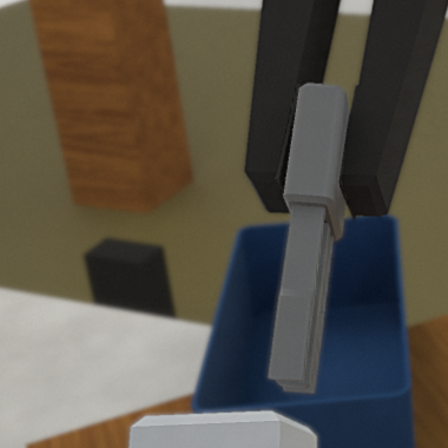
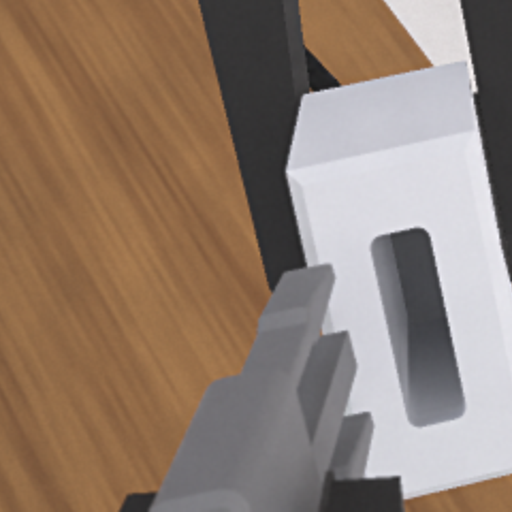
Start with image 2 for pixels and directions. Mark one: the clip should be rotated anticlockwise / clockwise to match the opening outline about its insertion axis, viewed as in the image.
clockwise
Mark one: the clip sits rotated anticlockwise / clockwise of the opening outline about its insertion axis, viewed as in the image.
anticlockwise
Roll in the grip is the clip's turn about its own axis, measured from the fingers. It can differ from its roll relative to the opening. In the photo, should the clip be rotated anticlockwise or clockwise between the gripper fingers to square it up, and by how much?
It should be rotated 9° clockwise between the fingers.
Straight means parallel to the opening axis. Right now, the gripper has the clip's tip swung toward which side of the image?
Right
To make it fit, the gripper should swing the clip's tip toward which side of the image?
Left
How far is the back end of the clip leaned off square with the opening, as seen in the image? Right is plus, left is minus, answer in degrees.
-6°
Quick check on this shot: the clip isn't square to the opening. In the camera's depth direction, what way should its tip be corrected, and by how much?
Away from the camera, 2°
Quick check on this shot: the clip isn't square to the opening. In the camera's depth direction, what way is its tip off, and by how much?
Toward the camera, 2°
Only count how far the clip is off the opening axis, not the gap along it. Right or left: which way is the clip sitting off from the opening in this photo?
left
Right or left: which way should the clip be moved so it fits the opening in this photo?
right
